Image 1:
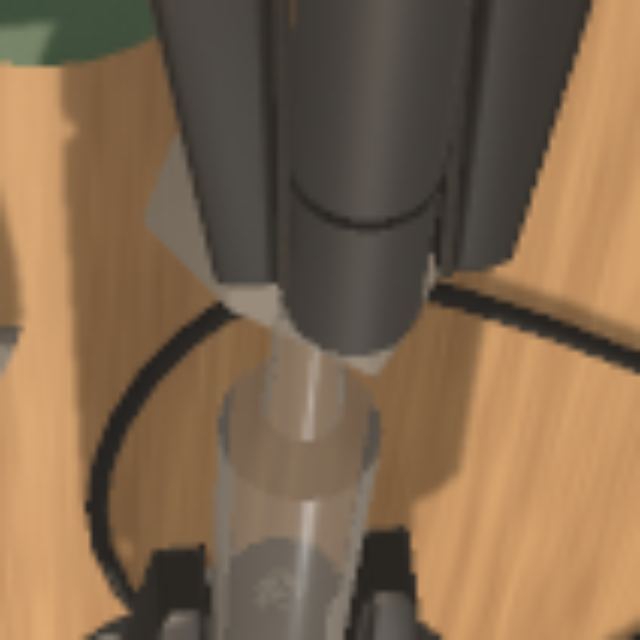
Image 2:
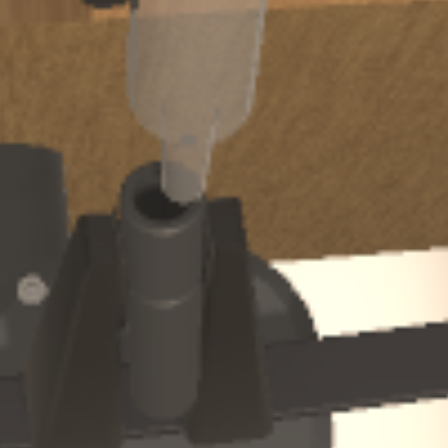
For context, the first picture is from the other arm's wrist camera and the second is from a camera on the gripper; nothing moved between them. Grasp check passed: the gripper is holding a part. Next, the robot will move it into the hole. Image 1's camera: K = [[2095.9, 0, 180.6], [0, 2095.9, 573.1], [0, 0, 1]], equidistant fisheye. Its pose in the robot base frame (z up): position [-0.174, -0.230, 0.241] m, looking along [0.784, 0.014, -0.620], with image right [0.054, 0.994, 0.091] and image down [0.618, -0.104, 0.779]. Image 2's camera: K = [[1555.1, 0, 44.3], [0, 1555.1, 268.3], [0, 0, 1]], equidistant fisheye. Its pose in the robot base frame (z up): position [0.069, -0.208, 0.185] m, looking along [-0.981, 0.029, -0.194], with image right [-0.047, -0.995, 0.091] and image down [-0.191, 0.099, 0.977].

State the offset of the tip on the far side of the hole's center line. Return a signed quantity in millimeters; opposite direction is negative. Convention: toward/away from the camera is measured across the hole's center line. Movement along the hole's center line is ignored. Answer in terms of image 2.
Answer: 1

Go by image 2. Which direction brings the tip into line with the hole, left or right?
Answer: Left

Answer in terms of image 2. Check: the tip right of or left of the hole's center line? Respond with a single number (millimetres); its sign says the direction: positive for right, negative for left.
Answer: 2
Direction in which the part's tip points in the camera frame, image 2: [0.04, 0.44, 0.90]
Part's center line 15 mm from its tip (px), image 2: (189, 105)
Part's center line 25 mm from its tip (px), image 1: (294, 476)
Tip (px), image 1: (314, 297)
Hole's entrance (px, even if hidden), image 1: (352, 296)
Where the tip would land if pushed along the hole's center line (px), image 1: (314, 291)
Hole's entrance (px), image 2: (162, 195)

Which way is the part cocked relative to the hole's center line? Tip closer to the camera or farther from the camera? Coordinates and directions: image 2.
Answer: Farther
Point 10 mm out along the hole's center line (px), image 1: (344, 369)

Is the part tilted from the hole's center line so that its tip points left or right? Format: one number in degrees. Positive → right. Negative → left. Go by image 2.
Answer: -2

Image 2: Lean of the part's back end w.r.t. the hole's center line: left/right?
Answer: Right
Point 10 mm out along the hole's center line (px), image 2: (161, 142)
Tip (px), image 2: (183, 184)
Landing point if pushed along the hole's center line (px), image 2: (183, 188)
